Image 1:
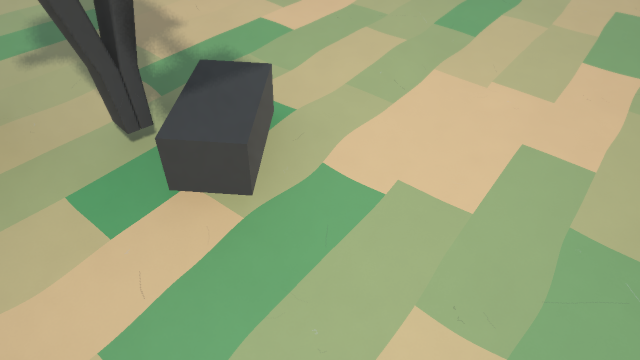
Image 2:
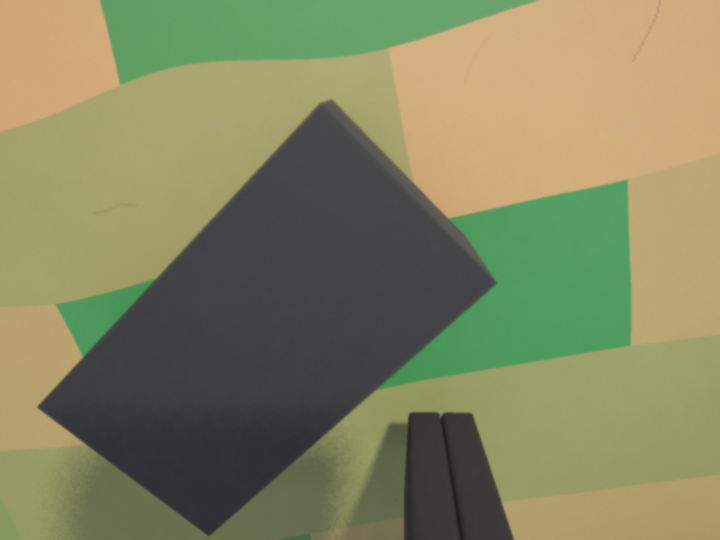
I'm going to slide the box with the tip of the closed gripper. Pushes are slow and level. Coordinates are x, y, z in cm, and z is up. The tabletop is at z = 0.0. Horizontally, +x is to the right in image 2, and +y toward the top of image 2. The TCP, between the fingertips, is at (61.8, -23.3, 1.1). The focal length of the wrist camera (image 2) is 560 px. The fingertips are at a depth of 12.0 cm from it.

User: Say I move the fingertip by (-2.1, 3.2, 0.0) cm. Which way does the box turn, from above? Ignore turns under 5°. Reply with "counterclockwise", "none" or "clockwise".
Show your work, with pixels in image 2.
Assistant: The push goes from (437, 451) to (335, 311).
In image 2, it goes mostly up.
The center of mass is at (271, 313). Projected to the push's height, it's at (274, 305).
The push's line passes right of the center of mass.
Pushing up, right of the center of mass, turns it counterclockwise.
Answer: counterclockwise
